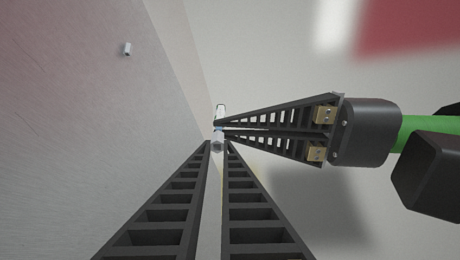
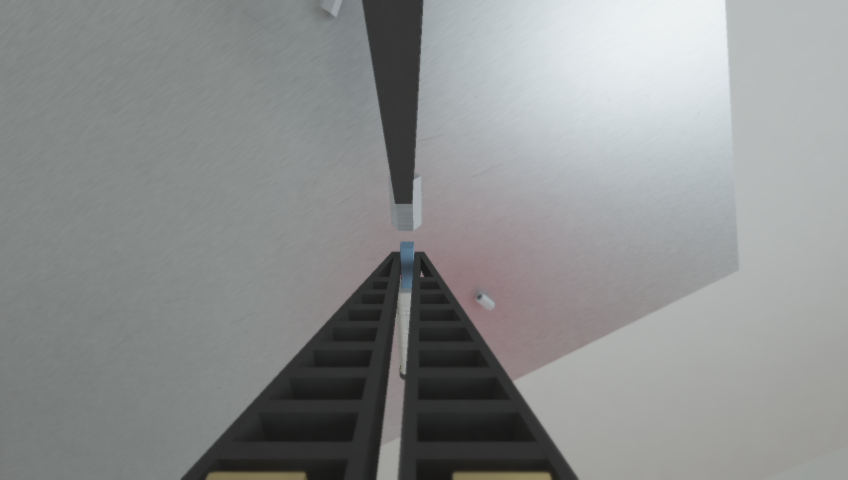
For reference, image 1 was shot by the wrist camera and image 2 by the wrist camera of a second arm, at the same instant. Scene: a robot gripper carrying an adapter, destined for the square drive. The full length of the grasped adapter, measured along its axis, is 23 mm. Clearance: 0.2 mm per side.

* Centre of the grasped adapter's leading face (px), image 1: (218, 136)
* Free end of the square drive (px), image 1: (218, 131)
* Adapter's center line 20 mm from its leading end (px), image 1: (217, 145)
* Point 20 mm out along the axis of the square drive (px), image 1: (217, 140)
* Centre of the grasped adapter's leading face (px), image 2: (406, 224)
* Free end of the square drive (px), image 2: (406, 244)
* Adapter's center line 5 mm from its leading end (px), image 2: (405, 214)
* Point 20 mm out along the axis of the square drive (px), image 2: (405, 205)
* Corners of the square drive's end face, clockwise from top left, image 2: (400, 241), (413, 241), (413, 248), (399, 248)
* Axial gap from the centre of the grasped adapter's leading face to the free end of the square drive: 10.4 mm
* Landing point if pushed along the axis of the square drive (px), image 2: (406, 244)
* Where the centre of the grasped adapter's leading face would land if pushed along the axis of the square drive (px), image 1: (218, 131)
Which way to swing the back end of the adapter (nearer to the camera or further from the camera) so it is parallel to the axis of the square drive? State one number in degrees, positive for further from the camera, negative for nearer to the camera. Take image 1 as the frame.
0
